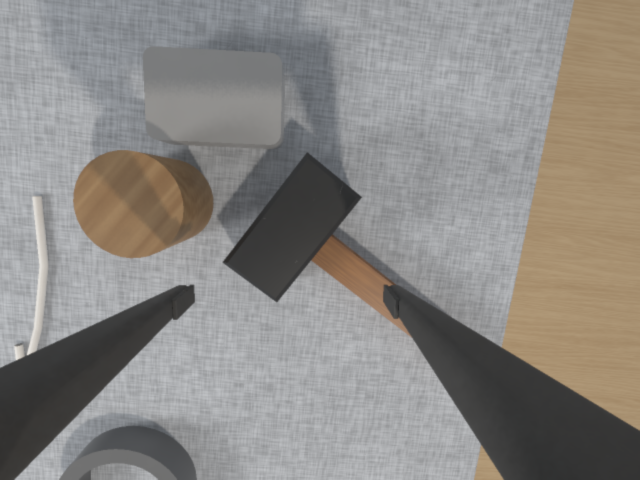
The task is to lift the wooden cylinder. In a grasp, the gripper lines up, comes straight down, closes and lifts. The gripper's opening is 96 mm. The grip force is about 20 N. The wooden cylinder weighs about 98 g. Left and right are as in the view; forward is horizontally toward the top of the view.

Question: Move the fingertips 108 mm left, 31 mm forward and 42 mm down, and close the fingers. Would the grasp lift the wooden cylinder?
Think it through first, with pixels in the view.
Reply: Open fingertips: (37, 223) and (196, 224)
Their height above the table: 40 mm
Way in: clear.
The fingers overlap it by 18 mm from their tips.
Width at the pads: 54 mm
Once gripped, the pads press on it about 25° from head-on.
Weight: about 98 g
Center of mass: (153, 202), 13 mm horizontally from the middle of where it's gripped
The pads can hold that.
Answer: Yes.

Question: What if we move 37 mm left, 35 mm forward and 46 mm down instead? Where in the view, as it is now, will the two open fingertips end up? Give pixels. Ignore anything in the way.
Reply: (156, 215) and (310, 216)

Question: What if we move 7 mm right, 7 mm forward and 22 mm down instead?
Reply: (219, 269) and (386, 269)

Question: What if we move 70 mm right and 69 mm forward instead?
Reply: (334, 153) and (530, 155)

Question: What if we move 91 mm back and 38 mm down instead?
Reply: (223, 405) and (366, 403)
